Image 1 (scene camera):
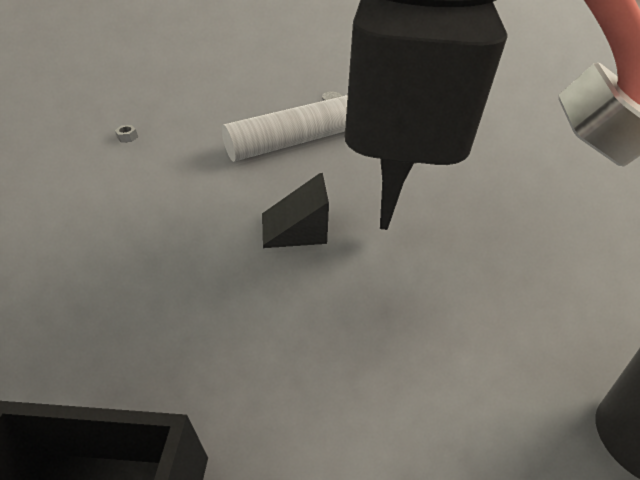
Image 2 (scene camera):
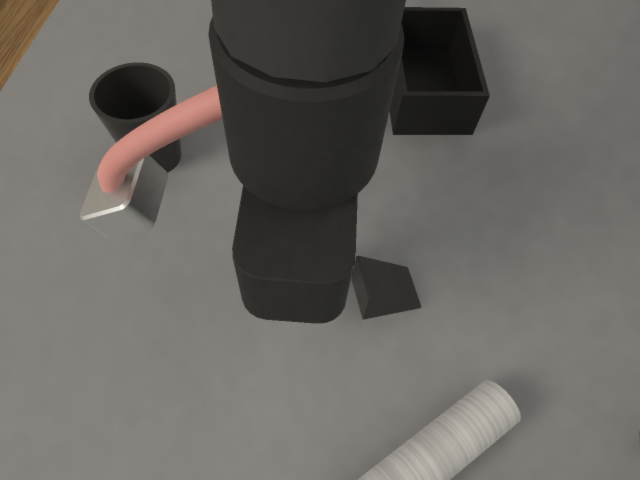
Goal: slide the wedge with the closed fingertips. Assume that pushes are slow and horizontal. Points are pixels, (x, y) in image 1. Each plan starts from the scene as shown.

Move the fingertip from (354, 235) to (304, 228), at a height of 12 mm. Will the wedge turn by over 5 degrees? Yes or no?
Yes

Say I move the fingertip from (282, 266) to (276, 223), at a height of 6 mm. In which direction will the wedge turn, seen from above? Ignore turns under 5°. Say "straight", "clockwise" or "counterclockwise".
clockwise
